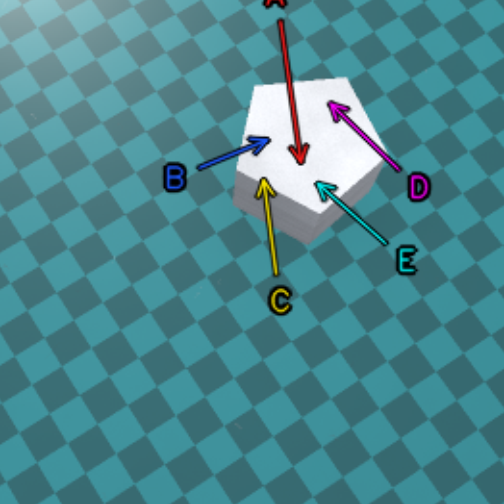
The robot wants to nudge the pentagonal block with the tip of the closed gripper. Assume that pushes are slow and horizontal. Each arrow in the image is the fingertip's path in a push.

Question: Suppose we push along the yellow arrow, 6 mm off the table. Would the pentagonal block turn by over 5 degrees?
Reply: Yes
